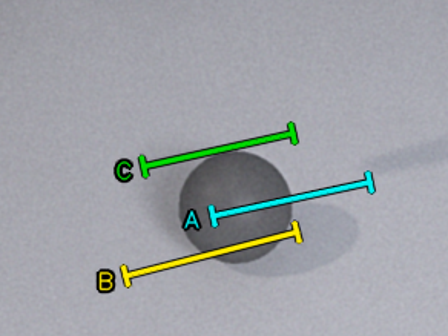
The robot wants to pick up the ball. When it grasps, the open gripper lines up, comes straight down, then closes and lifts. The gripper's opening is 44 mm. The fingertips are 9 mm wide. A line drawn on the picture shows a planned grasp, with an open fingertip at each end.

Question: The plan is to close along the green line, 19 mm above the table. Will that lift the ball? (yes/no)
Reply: no
